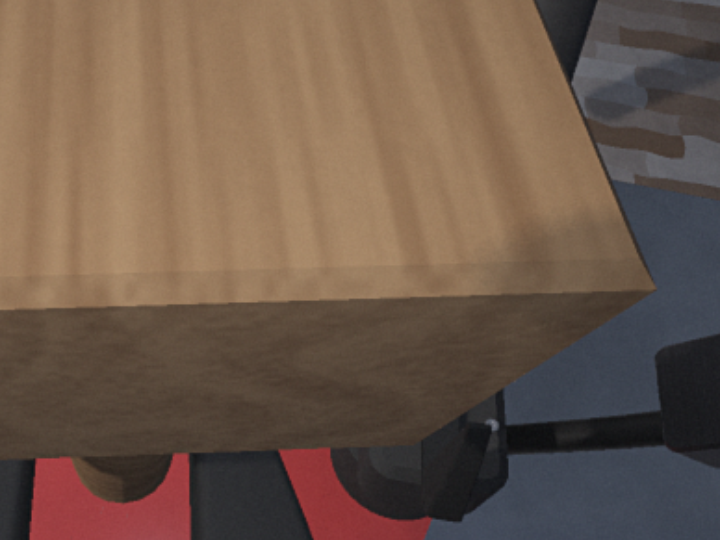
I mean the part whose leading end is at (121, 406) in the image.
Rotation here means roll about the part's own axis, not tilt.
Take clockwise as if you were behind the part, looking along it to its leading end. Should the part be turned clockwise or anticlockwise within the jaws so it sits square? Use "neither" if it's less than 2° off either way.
clockwise
